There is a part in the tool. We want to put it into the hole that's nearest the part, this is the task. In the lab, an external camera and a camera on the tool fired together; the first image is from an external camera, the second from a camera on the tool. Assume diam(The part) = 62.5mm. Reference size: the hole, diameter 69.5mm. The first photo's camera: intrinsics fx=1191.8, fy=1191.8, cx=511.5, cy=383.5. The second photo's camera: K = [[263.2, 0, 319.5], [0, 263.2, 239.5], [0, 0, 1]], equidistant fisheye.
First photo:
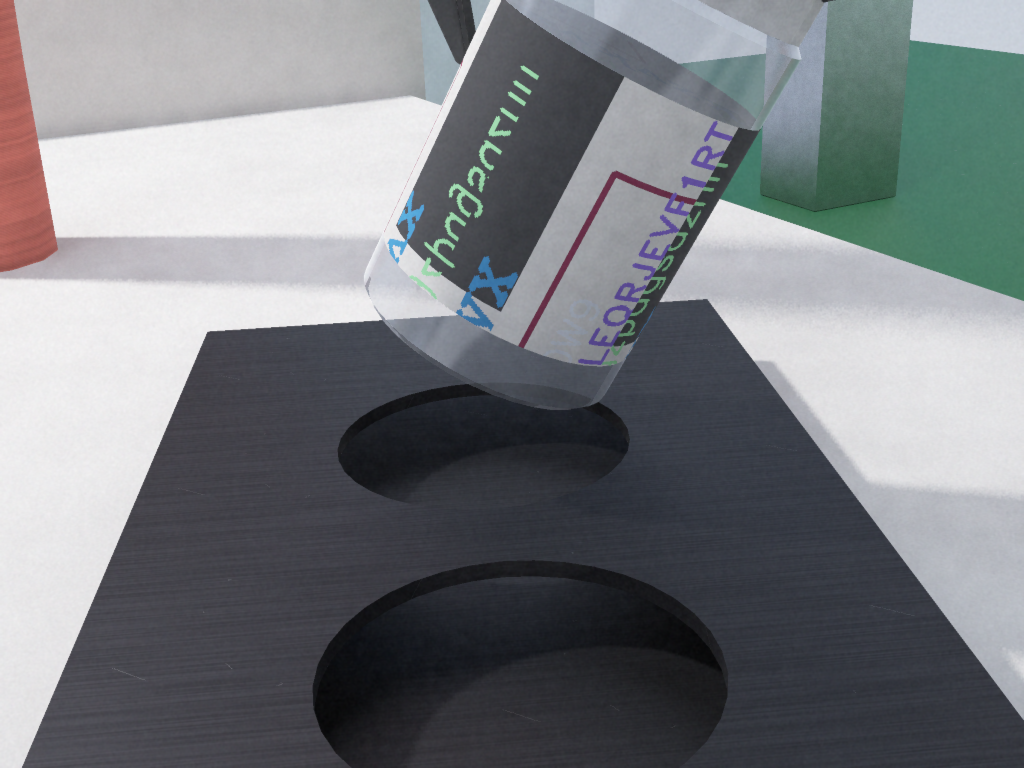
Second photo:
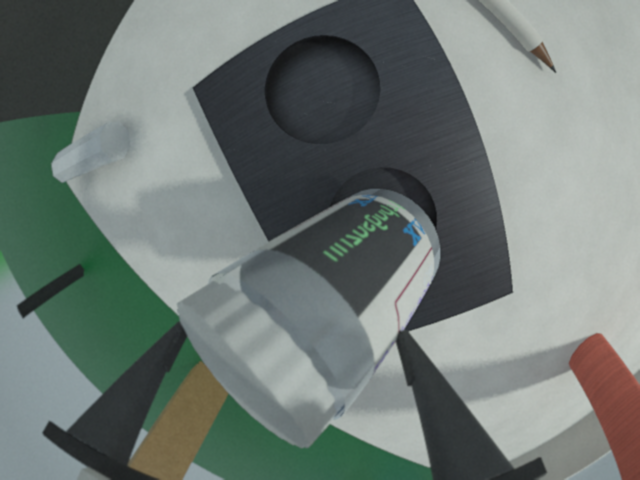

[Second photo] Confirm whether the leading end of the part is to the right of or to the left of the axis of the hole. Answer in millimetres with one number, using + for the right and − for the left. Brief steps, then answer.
Leading end at (384, 244), hole at (383, 223)
Gap along the axis ≈ 25.1 mm
Pushed straight in, it lands at (382, 229)
Its miss has a component of 1.2 px to the left
Scale that way ≈ 1.59 px/mm
Offset = 1.2 / 1.59 = 0.8 mm
Answer: -0.8
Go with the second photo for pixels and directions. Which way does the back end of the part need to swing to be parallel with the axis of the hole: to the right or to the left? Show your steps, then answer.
Leading end at (384, 244)
50 mm back along its center line: (331, 296)
If it were straight, that would be at (391, 296)
The difference has a component of 61.5 px to the left
At about 2.59 px/mm, that's 61.5 / 2.59 = 23.7 mm
Its back end leans asin(23.7 / 50) = 28° that way, so its leading end points to the right
Answer: Right
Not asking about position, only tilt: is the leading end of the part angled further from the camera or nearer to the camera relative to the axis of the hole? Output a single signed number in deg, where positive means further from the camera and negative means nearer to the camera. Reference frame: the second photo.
-1
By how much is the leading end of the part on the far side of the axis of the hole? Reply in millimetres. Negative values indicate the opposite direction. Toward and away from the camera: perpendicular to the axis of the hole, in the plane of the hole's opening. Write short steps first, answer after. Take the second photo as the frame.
The second photo: leading end at (384, 244), hole at (383, 223)
The first photo: leading end at (484, 334), hole at (483, 438)
Let g be the gap along the axis, d the offset away from the second photo's camera, and s the offset to the right in the second photo
s ≈ -0.8 mm
In the second photo it looks 11.4 mm out along the axis: 0.31 g + 0.95 d + 0.01 s = 11.4
In the first photo it looks 24.2 mm out along the axis: 0.9 g + 0.42 d + 0.08 s = 24.2
Solving: g = 25.2 mm, d = 3.8 mm
Answer: 3.8
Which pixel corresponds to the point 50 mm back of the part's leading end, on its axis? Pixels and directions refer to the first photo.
(583, 145)
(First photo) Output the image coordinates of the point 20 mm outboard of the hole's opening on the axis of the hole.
(479, 361)
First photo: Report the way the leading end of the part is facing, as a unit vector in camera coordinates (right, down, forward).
[-0.44, 0.81, 0.39]
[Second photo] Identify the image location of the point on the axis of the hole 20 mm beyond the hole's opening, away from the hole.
(384, 234)
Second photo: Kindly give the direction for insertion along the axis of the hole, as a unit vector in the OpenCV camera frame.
[0.17, -0.37, 0.91]
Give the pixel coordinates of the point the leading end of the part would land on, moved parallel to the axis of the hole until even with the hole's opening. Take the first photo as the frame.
(489, 432)
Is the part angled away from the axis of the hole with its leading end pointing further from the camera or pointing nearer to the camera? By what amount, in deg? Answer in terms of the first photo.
Further, 4°
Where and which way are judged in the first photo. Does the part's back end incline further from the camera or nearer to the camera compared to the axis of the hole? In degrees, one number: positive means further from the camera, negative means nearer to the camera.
-4
